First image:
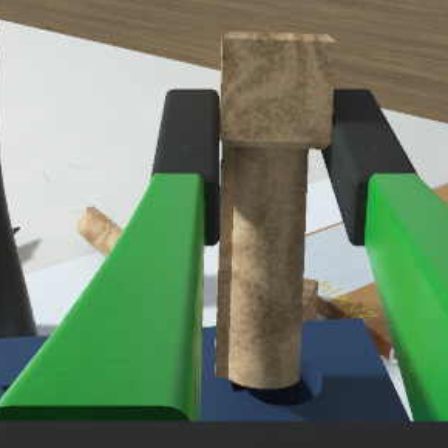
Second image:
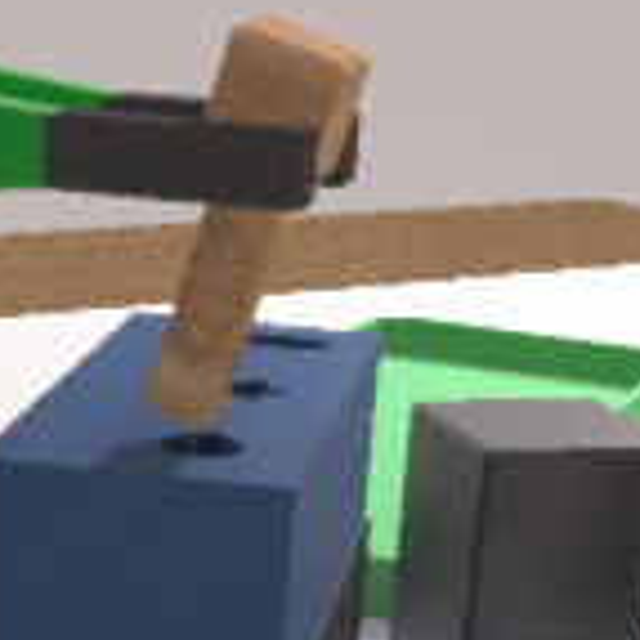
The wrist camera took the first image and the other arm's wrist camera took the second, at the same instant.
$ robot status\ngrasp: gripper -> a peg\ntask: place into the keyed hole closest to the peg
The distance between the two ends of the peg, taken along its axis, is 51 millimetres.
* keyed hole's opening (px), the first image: (282, 379)
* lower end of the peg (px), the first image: (263, 375)
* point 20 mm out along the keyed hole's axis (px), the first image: (286, 268)
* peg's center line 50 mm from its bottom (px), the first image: (274, 44)
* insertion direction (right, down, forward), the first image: [0.00, 0.93, 0.36]
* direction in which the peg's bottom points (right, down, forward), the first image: [-0.03, 1.00, 0.08]
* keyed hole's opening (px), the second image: (200, 445)
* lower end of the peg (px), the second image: (181, 409)
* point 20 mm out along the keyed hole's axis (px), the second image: (208, 298)
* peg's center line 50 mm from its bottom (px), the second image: (301, 49)
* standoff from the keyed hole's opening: 3.9 mm
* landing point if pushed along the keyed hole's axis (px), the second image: (180, 436)
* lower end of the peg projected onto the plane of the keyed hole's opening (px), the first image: (262, 395)

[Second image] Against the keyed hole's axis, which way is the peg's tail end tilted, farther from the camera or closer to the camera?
closer

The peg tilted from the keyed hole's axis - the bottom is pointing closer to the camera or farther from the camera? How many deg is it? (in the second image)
farther, 6°

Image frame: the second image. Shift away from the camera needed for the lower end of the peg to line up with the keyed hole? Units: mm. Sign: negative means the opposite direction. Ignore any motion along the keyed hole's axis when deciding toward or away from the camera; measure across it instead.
-4.3

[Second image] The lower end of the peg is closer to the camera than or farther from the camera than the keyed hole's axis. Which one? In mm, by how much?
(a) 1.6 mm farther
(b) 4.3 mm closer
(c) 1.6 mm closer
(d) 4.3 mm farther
d

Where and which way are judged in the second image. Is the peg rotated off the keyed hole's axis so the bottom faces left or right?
left

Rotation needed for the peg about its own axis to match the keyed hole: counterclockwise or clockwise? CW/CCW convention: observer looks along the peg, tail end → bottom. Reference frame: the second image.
counterclockwise
